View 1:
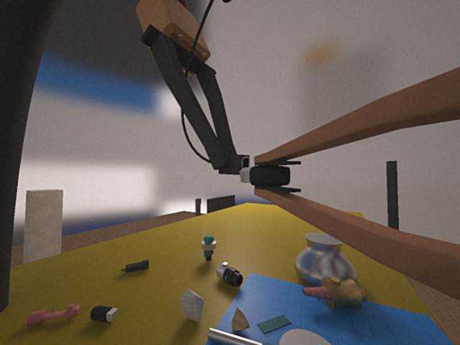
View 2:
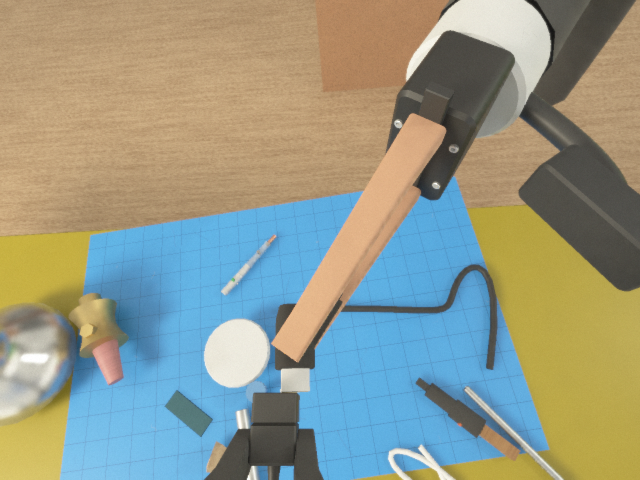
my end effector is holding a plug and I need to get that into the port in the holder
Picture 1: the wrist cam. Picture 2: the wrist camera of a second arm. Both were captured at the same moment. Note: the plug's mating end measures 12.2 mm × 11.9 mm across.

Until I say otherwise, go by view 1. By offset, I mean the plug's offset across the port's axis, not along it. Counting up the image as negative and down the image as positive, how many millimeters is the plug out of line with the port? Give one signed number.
+9 mm
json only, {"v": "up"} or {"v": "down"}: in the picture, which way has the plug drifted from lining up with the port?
{"v": "down"}
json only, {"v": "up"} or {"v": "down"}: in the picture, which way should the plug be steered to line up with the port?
{"v": "up"}
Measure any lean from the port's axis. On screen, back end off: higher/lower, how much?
Higher, 2°
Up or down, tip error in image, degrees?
Down 2°
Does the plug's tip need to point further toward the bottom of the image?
No
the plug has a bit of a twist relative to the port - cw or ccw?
ccw
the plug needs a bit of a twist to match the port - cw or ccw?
cw
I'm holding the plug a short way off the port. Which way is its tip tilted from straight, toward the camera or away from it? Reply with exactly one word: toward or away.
toward
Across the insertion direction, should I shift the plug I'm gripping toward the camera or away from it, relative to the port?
I should shift it away from the camera.
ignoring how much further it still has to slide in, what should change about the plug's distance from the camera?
make it farther
